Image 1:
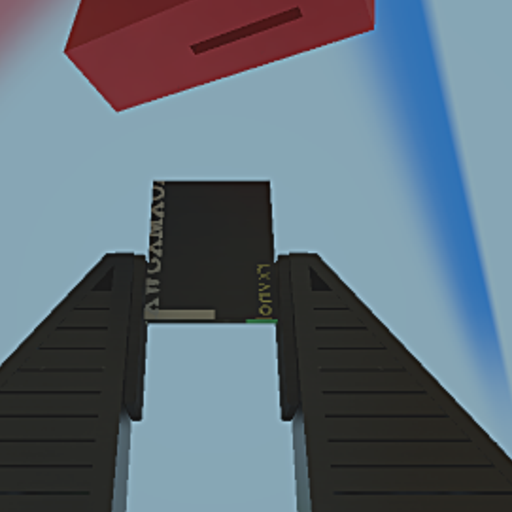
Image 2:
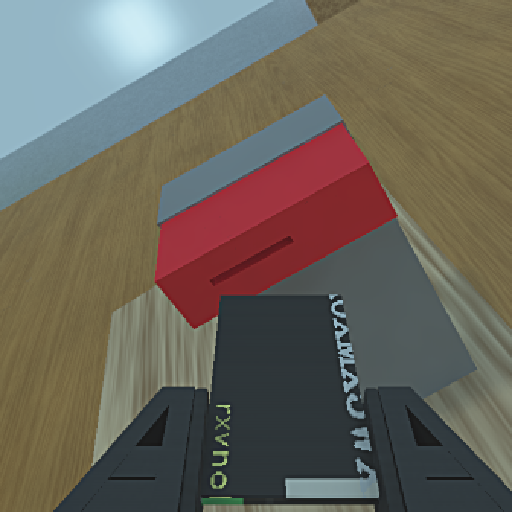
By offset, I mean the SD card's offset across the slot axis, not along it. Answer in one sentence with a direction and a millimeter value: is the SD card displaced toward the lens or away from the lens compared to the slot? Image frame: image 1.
It is displaced 14.5 mm away from the lens.

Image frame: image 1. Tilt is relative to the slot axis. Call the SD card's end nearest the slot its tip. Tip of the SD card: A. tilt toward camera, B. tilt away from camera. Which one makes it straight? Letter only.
A

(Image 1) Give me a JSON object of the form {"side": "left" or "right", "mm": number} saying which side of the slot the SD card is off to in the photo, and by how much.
{"side": "left", "mm": 1.5}

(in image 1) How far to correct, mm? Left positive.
-1.5 mm

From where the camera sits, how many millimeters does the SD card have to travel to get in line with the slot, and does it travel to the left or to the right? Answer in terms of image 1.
1.5 mm, to the right

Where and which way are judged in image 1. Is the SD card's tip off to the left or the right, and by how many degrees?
The left, 7°

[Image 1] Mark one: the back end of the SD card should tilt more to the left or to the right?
left

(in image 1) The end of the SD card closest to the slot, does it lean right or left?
It leans left.

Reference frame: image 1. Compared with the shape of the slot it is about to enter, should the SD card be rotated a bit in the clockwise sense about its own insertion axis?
No

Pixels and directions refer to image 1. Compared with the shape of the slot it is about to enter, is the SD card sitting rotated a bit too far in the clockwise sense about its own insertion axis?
Yes
